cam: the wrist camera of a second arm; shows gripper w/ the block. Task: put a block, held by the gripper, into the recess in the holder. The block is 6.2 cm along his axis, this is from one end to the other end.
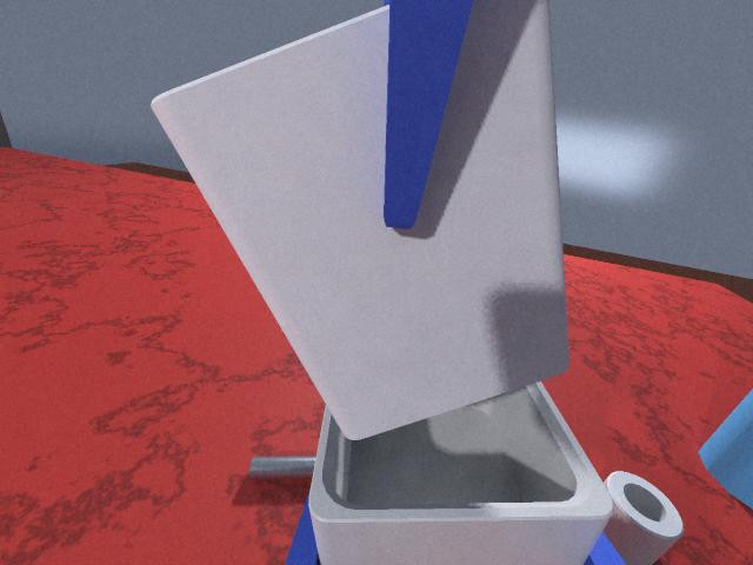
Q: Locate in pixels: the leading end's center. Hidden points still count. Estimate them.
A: (428, 336)
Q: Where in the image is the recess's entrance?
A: (438, 395)
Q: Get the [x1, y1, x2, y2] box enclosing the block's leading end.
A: [341, 268, 578, 446]
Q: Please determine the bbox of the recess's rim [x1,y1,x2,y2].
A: [328, 335, 592, 499]
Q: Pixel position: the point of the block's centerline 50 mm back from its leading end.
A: (364, 136)
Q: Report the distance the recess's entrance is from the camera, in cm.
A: 9.3 cm
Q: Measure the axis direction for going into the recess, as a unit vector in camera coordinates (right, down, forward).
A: [0.01, 0.89, 0.46]
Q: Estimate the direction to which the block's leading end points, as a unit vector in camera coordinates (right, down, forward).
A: [0.31, 0.83, 0.46]
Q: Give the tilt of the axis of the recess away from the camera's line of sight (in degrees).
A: 44°
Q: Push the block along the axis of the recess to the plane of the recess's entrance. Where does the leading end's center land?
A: (425, 381)
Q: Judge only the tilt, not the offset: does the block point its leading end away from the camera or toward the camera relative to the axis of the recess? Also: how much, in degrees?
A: Away, 5°
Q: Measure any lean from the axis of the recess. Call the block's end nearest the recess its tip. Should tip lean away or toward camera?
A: toward
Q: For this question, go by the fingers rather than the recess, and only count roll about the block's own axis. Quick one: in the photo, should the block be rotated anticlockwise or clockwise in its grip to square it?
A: It should be rotated clockwise in its grip.
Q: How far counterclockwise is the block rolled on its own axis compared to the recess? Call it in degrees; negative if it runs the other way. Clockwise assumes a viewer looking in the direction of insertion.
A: 6
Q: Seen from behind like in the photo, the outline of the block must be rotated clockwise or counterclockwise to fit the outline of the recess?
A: clockwise
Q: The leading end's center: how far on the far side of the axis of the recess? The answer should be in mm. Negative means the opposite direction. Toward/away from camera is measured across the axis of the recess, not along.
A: 4
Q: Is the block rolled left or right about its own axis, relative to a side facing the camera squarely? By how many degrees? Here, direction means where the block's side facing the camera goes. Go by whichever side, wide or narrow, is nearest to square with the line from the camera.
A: Right, 3°
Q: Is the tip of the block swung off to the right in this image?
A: Yes.
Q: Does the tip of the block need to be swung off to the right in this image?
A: No.
